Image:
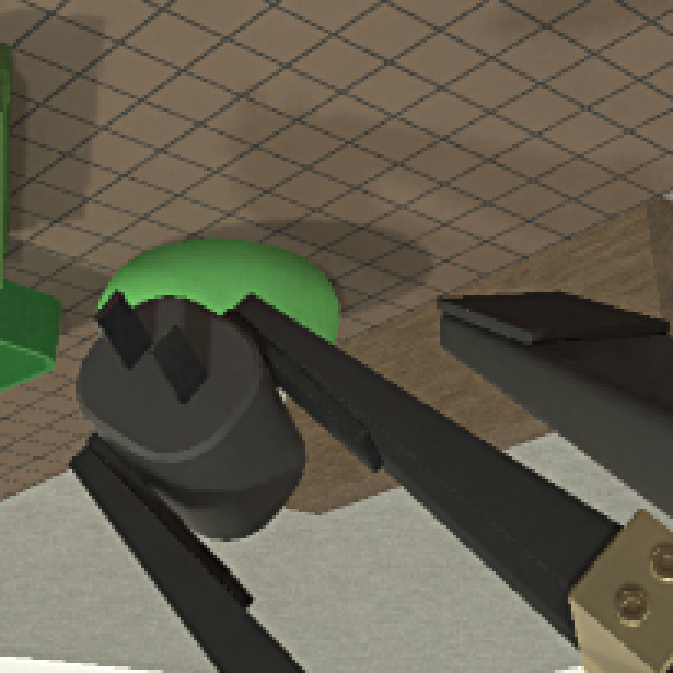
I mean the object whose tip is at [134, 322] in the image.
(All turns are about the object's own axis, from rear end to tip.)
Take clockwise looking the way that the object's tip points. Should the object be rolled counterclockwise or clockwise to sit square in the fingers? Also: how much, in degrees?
9° counterclockwise
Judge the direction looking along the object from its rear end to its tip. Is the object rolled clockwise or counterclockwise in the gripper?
clockwise
